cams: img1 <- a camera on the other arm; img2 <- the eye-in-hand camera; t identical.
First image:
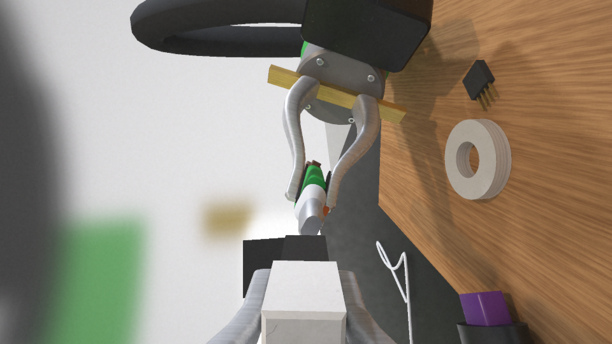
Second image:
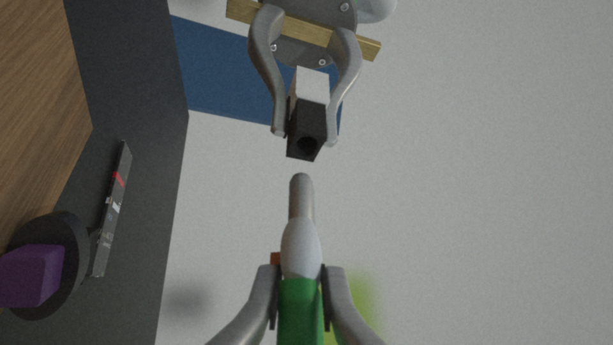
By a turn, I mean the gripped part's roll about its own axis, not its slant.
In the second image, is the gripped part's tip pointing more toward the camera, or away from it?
Away
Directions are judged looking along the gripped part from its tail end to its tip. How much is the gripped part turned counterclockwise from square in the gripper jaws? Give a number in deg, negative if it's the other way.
10
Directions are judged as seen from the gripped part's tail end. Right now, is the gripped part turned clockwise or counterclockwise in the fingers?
Counterclockwise
